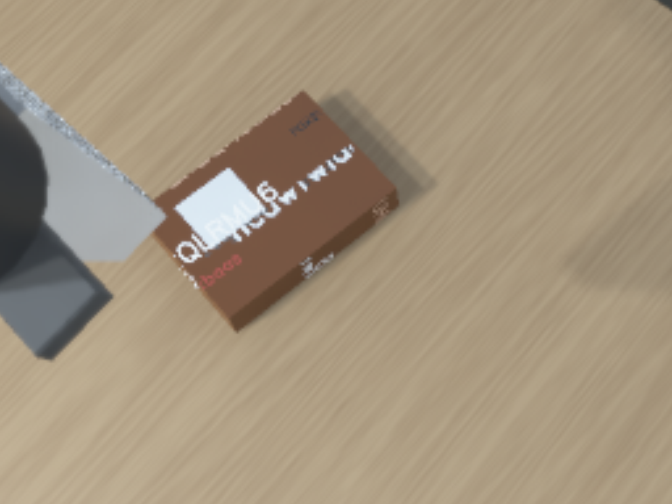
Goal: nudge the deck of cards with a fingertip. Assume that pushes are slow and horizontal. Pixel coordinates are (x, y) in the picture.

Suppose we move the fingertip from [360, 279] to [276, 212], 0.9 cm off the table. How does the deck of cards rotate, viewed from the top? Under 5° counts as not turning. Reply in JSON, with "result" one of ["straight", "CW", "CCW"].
{"result": "straight"}
